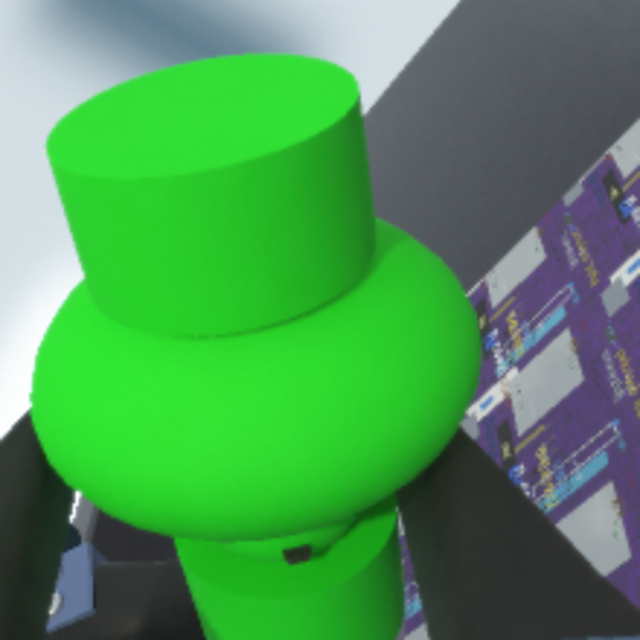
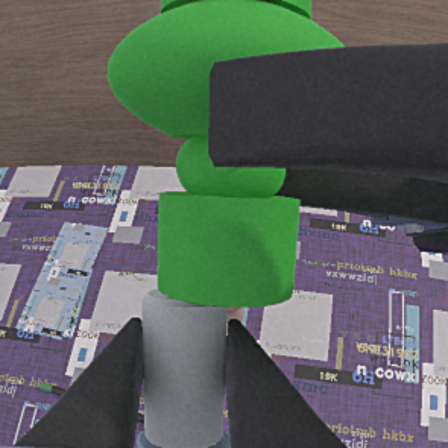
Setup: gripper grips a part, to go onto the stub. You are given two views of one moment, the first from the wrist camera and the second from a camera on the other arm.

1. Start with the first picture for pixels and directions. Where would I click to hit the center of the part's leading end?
(303, 610)

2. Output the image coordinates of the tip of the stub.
(341, 568)

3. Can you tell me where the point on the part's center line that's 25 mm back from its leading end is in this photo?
(277, 480)

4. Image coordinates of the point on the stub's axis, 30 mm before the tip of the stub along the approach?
(332, 404)

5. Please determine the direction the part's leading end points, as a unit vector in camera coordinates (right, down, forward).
[0.17, 0.73, 0.66]

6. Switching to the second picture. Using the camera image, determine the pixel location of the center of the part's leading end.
(225, 289)

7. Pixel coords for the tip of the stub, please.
(184, 292)

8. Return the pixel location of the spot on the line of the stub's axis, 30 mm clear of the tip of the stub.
(185, 157)

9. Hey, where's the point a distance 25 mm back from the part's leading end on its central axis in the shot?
(230, 168)

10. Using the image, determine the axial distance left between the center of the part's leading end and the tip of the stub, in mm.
2

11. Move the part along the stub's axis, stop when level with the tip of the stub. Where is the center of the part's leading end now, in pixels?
(224, 299)

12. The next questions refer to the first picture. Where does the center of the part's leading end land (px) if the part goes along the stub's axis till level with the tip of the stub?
(304, 619)

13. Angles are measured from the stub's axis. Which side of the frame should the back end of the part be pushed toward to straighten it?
Right

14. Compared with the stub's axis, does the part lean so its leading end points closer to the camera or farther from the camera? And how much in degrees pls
2° farther

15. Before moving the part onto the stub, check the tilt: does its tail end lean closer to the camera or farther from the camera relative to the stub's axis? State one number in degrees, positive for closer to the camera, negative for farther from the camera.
2

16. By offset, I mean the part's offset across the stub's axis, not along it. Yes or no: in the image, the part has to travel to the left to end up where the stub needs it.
No

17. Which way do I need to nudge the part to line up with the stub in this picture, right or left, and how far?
Right, 6 mm

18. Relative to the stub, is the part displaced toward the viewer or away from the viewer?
Toward the viewer
